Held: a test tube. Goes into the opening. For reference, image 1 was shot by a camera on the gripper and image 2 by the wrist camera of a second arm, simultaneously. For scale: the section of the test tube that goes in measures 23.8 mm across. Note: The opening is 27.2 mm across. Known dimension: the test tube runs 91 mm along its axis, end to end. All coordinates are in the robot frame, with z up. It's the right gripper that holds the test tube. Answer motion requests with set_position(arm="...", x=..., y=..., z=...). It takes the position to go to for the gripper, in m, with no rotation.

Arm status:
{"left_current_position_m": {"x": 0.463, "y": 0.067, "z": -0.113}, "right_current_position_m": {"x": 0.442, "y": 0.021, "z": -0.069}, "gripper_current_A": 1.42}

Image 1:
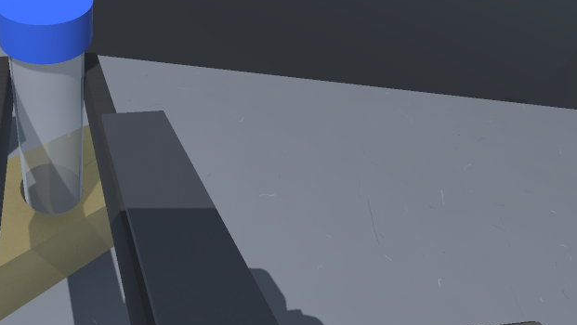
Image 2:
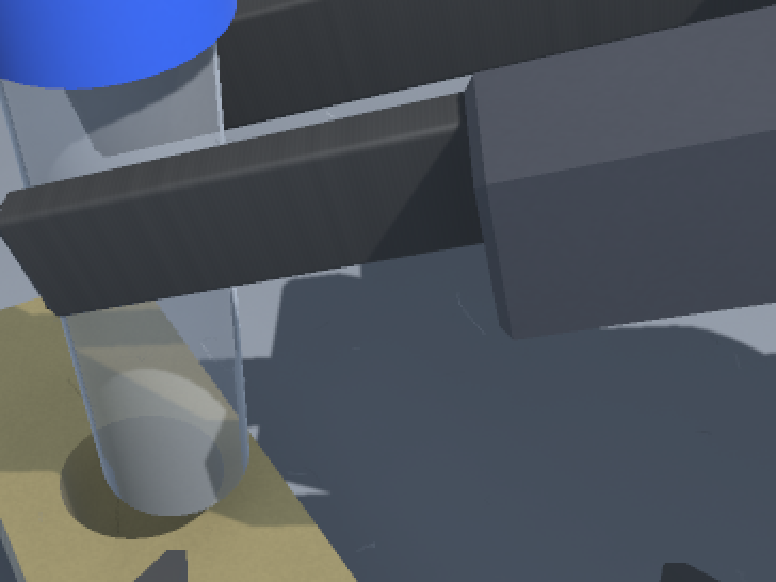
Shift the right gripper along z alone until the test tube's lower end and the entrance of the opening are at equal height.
set_position(arm="right", x=0.442, y=0.021, z=-0.073)
